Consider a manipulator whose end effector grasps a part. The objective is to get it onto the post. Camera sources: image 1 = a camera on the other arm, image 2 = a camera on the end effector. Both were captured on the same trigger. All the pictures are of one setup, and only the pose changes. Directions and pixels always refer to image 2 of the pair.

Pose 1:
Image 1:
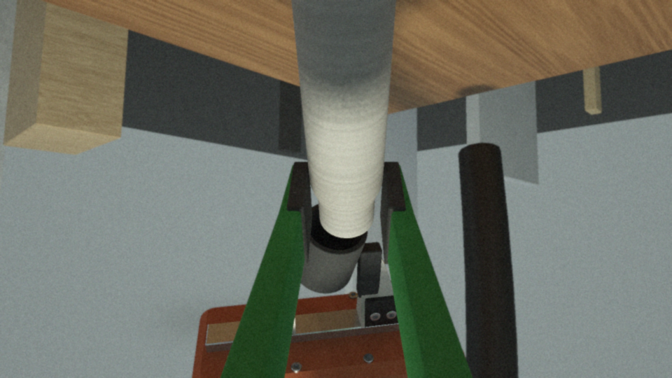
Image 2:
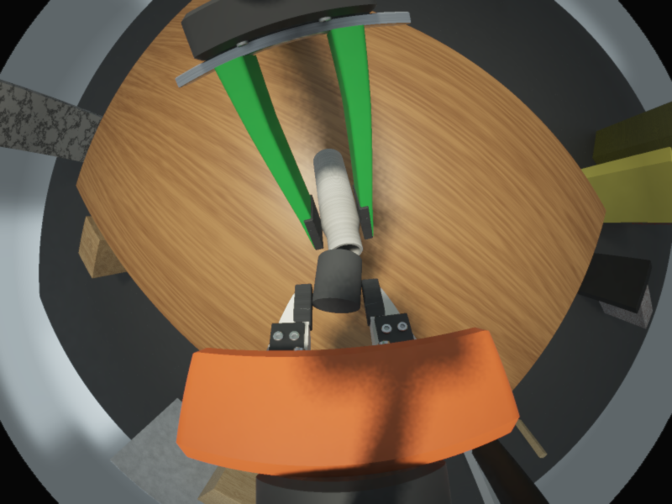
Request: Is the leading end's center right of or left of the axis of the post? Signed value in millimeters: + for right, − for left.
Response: -4.8
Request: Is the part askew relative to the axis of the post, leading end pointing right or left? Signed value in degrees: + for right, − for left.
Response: 13
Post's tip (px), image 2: (346, 252)
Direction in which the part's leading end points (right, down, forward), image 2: [0.09, -0.84, 0.53]

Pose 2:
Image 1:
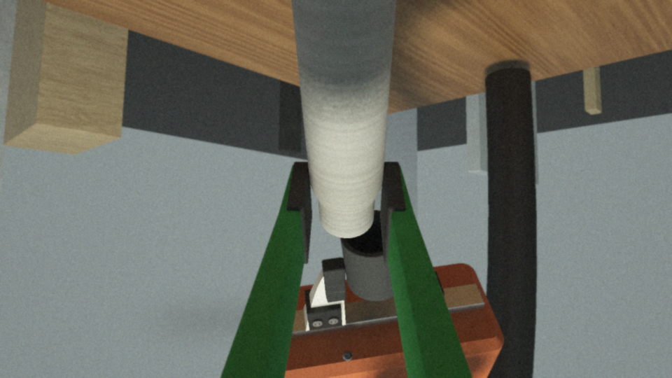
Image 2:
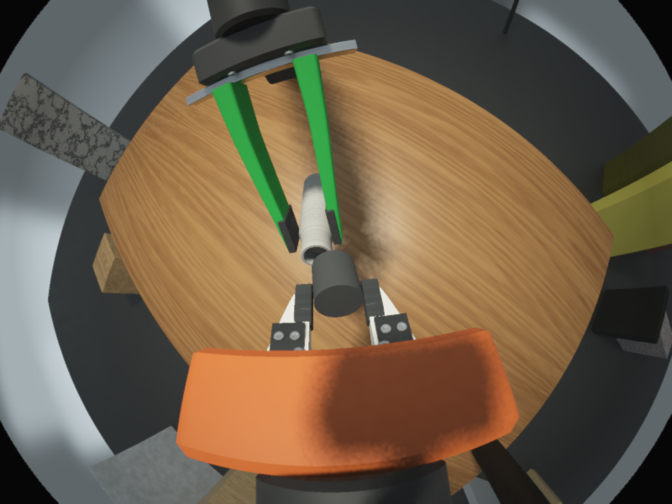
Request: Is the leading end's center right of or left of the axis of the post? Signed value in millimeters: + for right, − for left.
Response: 10.8
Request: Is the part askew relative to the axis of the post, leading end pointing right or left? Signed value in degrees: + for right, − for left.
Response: -3
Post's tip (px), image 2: (316, 256)
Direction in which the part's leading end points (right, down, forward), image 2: [-0.11, -0.59, 0.80]

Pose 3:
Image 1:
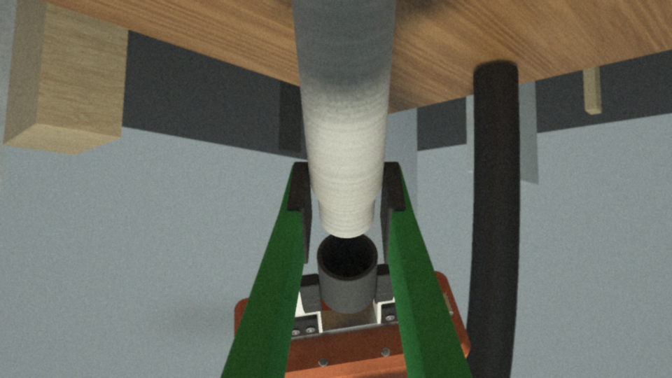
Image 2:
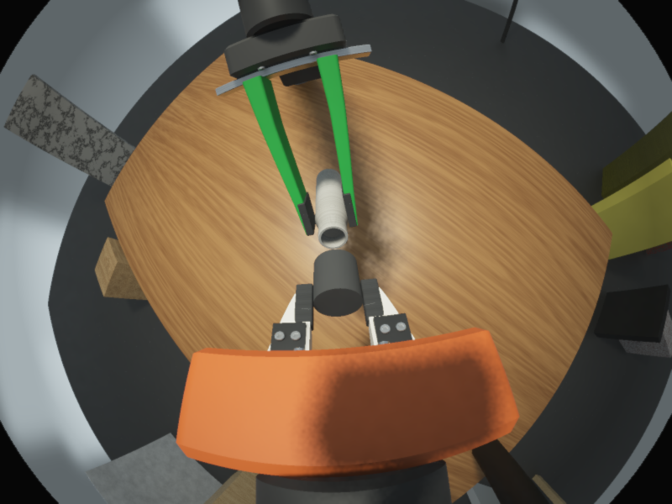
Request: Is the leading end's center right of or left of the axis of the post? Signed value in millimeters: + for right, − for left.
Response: 0.0
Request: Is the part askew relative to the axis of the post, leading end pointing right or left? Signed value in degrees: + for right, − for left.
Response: 0
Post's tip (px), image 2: (333, 238)
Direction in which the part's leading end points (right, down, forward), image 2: [-0.05, -0.66, 0.75]

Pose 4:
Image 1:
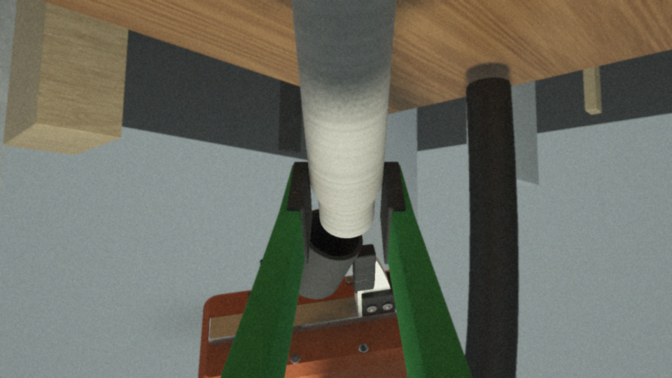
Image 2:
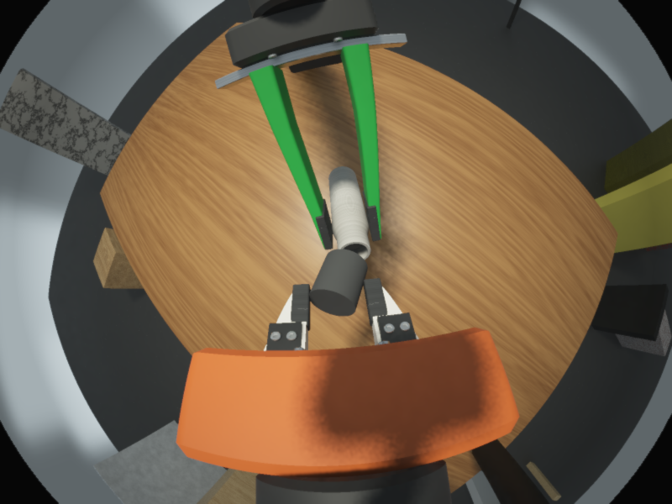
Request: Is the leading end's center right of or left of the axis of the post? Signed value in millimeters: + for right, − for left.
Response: -6.2
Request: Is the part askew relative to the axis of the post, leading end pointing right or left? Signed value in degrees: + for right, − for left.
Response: 21
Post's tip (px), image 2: (354, 253)
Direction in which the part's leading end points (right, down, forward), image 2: [0.30, -0.70, 0.65]

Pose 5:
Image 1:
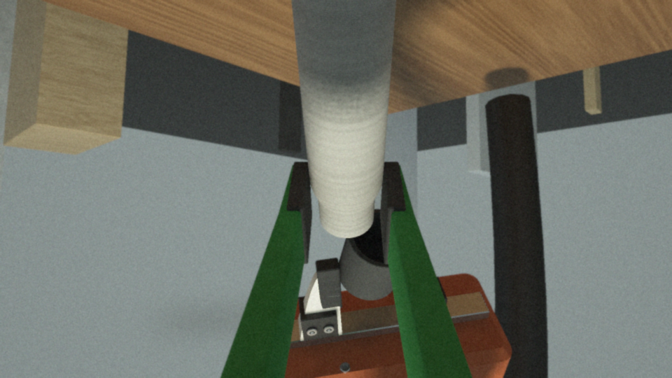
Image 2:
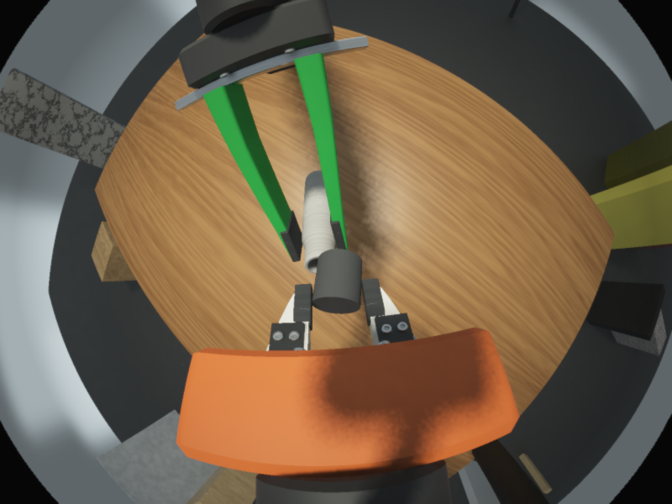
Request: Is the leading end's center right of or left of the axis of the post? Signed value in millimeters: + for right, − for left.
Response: 12.8
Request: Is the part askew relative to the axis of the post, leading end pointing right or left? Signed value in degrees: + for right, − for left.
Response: 9
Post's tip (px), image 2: (320, 265)
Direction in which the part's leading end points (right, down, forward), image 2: [0.09, -0.82, 0.56]

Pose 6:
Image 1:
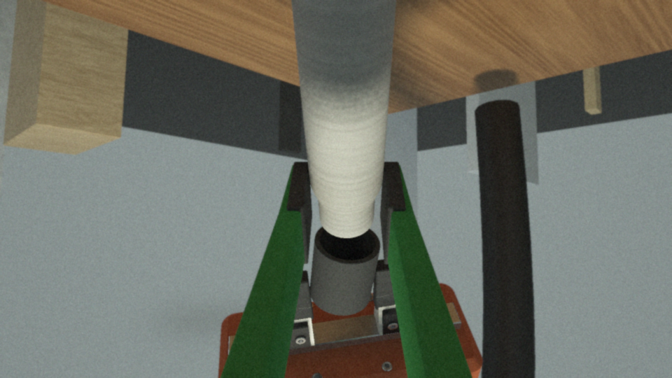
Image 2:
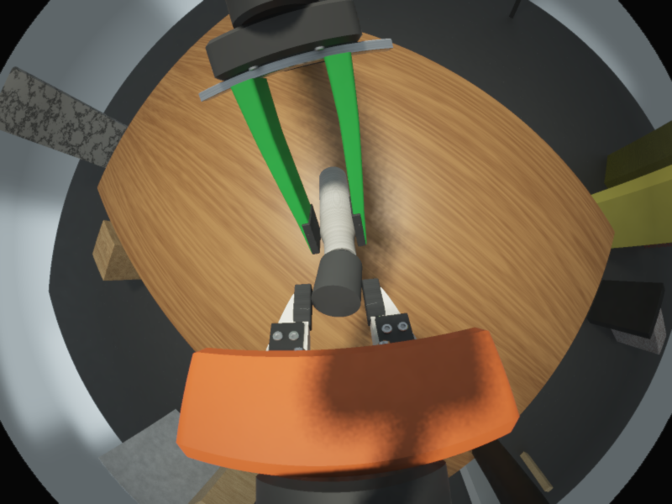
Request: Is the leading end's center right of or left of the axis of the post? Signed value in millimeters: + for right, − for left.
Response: -0.3
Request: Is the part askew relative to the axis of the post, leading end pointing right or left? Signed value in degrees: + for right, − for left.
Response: 9
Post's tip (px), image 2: (340, 257)
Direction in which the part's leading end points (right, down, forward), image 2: [0.11, -0.60, 0.79]
